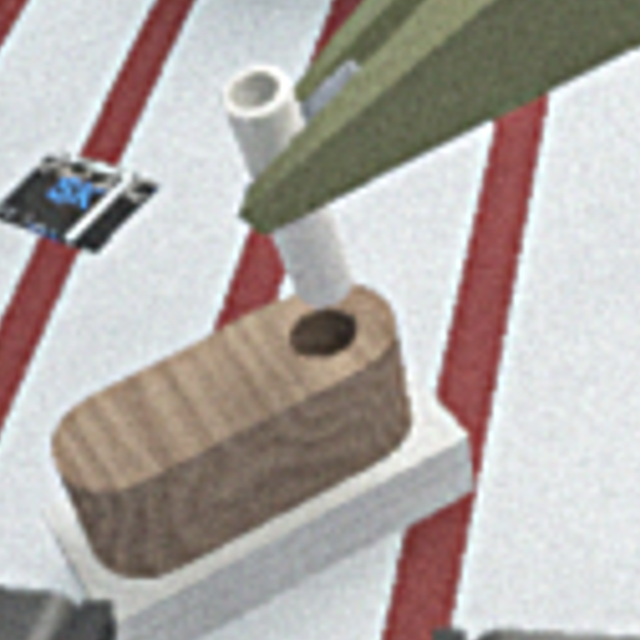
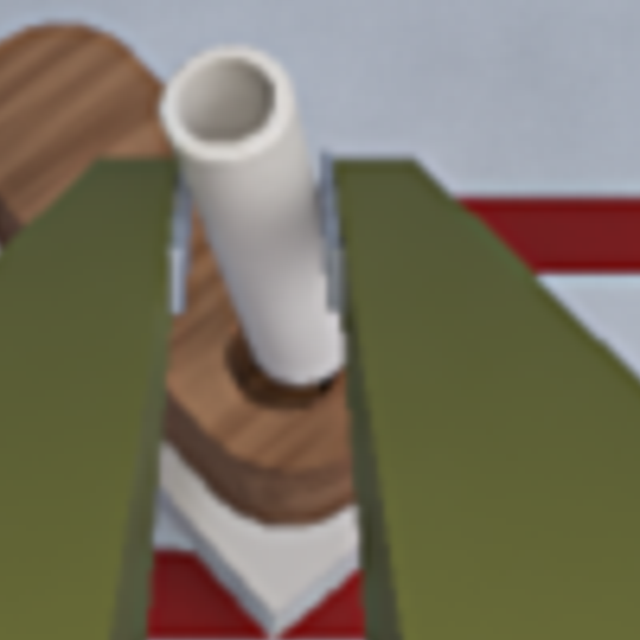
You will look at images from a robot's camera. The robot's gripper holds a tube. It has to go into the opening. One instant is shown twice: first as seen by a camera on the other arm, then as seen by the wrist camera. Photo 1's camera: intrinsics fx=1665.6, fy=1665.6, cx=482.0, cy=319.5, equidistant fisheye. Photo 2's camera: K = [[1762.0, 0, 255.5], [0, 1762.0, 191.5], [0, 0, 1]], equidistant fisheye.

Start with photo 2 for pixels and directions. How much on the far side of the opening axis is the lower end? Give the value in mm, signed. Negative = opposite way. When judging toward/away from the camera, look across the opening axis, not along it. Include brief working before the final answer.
Photo 2: lower end at (302, 334), opening at (282, 356)
Photo 1: lower end at (324, 281), opening at (322, 332)
Let g be the gap along the axis, d the offset away from photo 2's camera, and s the offset to the right in photo 2
s ≈ 1.8 mm
In photo 2 it looks 2.2 mm out along the axis: 0.35 g + 0.94 d - 0.01 s = 2.2
In photo 1 it looks 8.0 mm out along the axis: 0.71 g + 0.29 d + 0.64 s = 8.0
Solving: g = 10.2 mm, d = -1.5 mm
Answer: -1.5
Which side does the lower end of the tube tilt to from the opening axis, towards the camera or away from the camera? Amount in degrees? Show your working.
If it were straight, the tube would be seen about 21° from end-on
It's seen about 24° from end-on
Its back end leans 24 - 21 = 3° away from the camera, so its lower end points towards the camera
Answer: Towards, 3°
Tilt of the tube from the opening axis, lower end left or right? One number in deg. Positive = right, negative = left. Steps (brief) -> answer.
Lower end at (302, 334)
30 mm back along its center line: (256, 194)
If it were straight, that would be at (310, 206)
The difference has a component of 54.9 px left
At about 11.94 px/mm, that's 54.9 / 11.94 = 4.6 mm
Its back end leans asin(4.6 / 30) = 9° that way, so its lower end points right
Answer: 9
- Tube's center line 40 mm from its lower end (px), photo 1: (263, 116)
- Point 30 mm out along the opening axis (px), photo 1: (292, 197)
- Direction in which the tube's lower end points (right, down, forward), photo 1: [0.15, 0.59, 0.80]
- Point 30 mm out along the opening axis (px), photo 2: (287, 239)
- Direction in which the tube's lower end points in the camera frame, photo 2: [0.15, 0.46, 0.87]
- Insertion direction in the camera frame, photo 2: [0.00, 0.43, 0.90]
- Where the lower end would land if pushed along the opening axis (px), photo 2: (299, 369)
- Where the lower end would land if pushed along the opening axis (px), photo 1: (333, 324)
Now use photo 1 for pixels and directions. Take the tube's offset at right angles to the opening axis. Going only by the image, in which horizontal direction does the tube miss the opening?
Rightward
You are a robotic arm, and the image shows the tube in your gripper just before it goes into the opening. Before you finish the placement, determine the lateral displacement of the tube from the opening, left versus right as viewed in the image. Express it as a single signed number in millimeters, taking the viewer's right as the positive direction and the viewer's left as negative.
+2.0 mm
